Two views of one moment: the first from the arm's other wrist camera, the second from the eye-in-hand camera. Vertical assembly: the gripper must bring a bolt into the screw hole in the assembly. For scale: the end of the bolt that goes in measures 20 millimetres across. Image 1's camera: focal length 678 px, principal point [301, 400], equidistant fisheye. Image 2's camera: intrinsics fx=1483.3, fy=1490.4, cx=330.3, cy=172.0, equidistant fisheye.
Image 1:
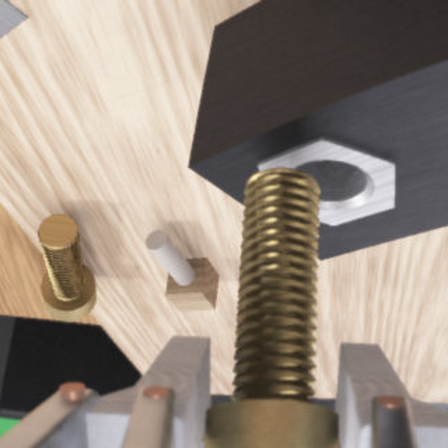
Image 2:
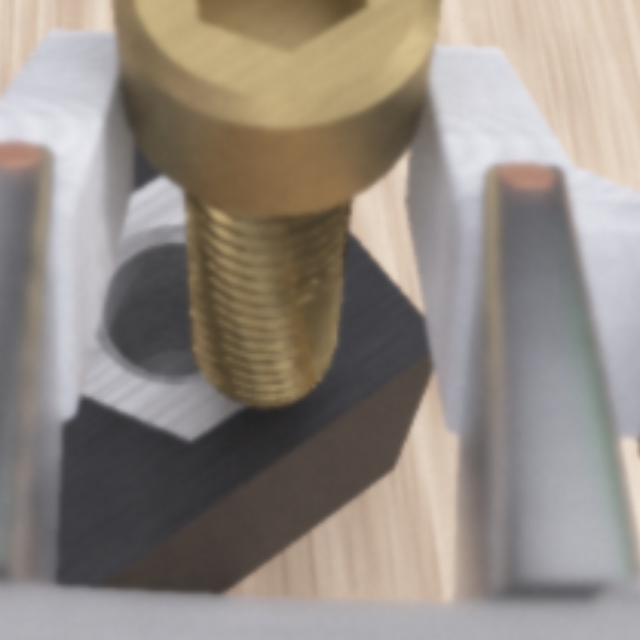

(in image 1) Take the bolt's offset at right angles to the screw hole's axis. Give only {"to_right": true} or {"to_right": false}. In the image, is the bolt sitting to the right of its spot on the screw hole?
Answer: {"to_right": false}
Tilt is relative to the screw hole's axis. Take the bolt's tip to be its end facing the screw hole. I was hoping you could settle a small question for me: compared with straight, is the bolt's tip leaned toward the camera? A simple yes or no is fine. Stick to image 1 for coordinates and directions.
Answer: Yes
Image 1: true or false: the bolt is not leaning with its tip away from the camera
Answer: true
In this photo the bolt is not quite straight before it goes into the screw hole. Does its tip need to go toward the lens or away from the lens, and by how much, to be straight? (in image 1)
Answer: Away from the lens, 2°
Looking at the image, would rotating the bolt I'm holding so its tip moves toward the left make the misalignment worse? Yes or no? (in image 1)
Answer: Yes
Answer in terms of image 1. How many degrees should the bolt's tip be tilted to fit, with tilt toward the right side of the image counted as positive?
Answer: 2°
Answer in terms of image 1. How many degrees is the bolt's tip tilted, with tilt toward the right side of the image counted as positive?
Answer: -2°
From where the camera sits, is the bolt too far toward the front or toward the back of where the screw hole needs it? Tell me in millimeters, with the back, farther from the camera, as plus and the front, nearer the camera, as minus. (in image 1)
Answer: -9 mm
